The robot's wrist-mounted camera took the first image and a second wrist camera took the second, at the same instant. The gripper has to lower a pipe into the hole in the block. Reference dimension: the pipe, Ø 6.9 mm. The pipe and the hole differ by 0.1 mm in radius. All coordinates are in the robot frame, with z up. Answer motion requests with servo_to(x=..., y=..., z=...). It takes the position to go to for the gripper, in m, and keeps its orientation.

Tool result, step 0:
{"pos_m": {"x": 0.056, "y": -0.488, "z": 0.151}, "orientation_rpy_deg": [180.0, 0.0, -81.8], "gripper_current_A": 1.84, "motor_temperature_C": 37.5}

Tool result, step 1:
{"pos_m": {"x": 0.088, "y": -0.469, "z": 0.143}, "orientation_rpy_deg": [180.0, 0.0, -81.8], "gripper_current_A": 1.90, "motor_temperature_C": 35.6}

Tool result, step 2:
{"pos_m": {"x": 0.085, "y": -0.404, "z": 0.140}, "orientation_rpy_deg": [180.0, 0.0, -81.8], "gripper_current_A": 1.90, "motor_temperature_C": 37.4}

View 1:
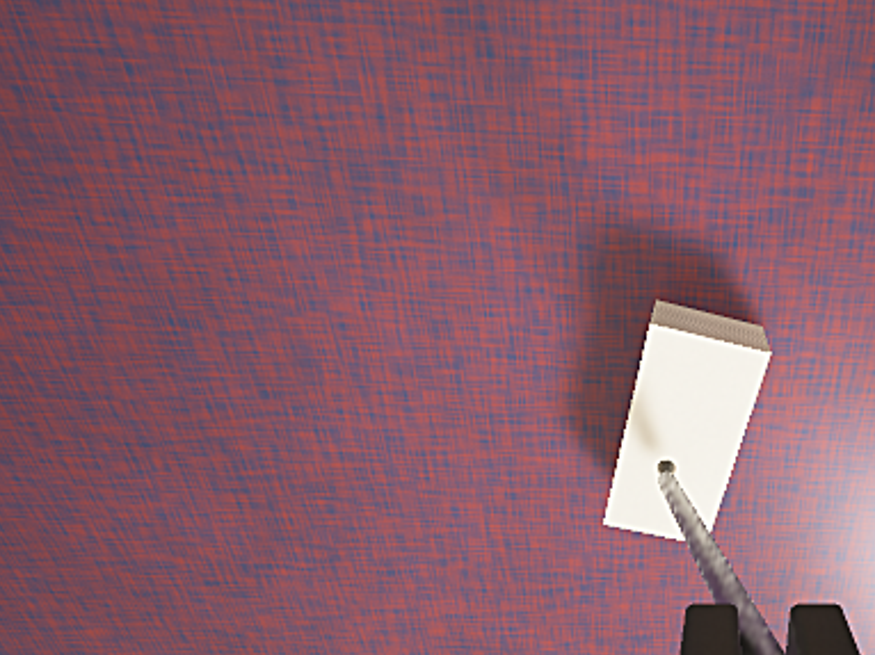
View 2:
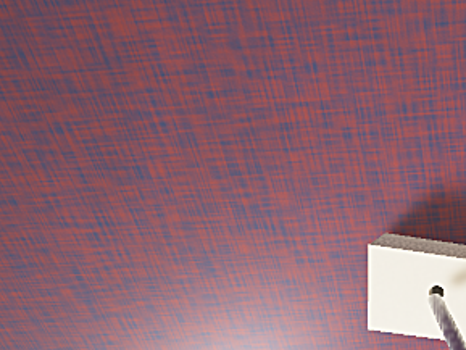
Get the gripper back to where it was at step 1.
servo_to(x=0.088, y=-0.469, z=0.143)
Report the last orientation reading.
[180.0, 0.0, -81.8]
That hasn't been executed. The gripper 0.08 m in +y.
servo_to(x=0.085, y=-0.324, z=0.140)
